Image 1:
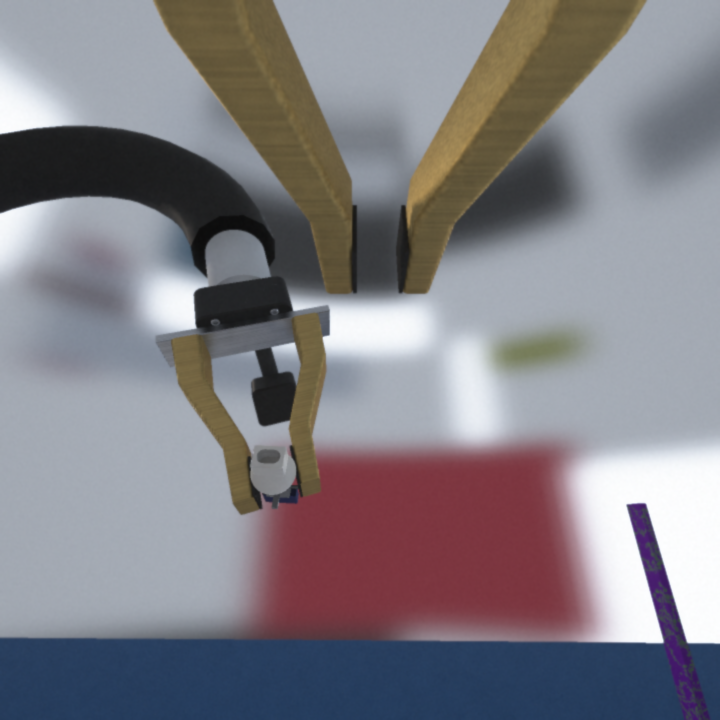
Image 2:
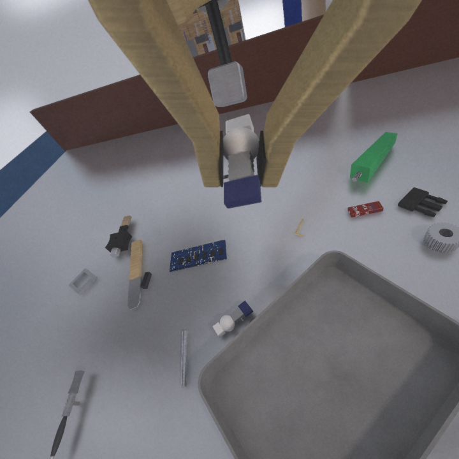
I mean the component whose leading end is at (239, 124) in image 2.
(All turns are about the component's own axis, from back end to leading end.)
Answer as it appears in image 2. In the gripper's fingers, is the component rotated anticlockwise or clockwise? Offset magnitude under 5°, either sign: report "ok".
Anticlockwise
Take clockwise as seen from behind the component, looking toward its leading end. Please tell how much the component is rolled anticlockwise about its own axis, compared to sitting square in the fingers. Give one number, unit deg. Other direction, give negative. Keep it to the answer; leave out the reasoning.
20
